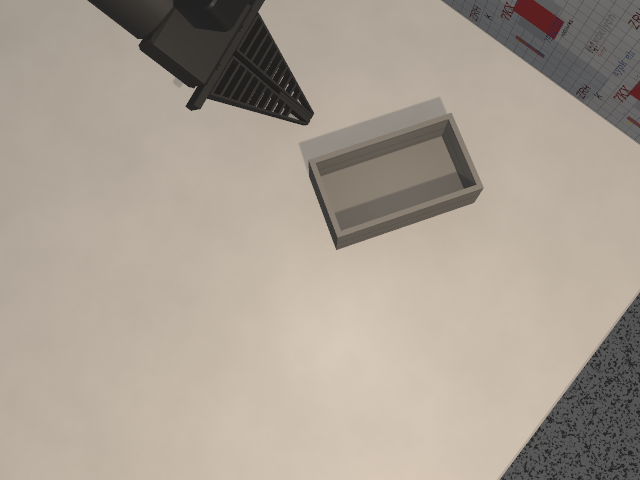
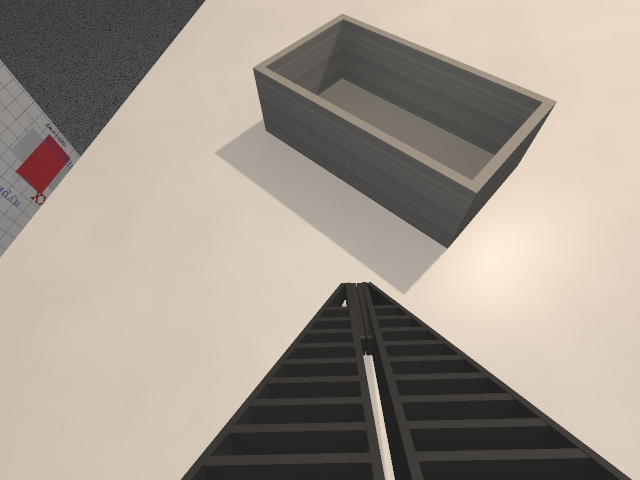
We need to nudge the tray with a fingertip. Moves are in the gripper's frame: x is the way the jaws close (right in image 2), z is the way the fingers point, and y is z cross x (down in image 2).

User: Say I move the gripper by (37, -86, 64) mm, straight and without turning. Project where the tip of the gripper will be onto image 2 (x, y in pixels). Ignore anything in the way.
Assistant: (423, 54)

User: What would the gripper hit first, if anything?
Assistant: The tray
